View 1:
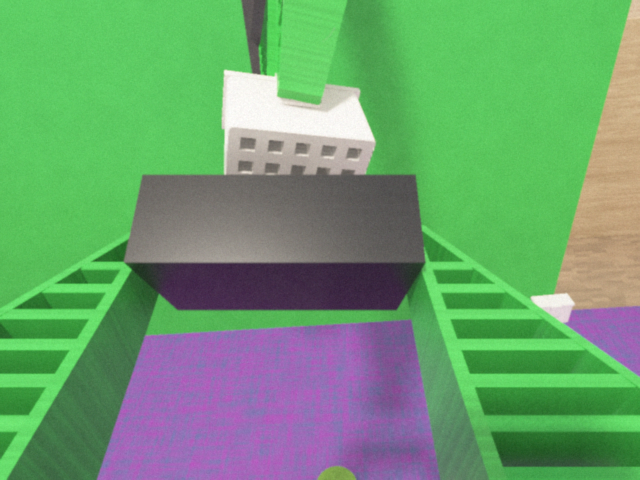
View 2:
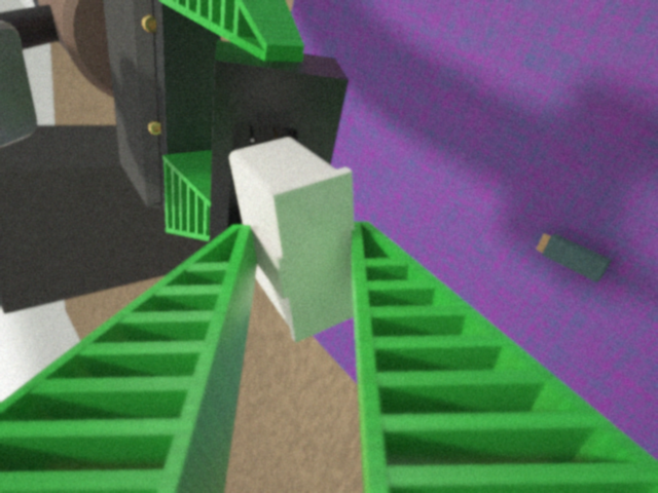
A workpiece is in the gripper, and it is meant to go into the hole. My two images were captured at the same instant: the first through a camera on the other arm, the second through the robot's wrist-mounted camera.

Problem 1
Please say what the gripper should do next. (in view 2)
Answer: Swing the workpiece's back end 19.3 deg left and 5.1 deg to the far side, pivoting on its leading end. Turn it 13.3 deg clockwise, as seen from its back end. Shift the workpiece 2 mm left and 1 mm to the far side. Then slide it straight in.
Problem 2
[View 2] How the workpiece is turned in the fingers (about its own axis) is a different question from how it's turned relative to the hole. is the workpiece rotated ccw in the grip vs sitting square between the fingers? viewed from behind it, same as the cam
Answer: yes
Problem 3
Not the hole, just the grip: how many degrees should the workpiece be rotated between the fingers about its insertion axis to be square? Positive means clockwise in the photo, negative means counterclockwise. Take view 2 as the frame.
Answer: 1.8°
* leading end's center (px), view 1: [300, 160]
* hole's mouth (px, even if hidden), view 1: [306, 207]
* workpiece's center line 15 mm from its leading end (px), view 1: [293, 125]
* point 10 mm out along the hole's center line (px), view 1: [306, 167]
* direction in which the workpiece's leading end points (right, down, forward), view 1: [0.15, 0.72, -0.68]
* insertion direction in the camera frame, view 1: [0.00, 0.91, -0.42]
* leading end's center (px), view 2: [272, 211]
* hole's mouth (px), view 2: [260, 187]
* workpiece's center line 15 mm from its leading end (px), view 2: [300, 242]
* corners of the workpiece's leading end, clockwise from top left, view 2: [228, 152], [292, 135], [306, 258], [254, 278]
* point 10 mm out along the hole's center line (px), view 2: [262, 209]
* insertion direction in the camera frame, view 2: [-0.17, -0.61, 0.77]
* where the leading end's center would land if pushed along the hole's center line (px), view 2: [268, 183]
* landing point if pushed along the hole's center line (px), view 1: [298, 211]
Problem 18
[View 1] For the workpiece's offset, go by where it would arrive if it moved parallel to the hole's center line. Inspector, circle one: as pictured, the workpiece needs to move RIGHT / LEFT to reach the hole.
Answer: Right
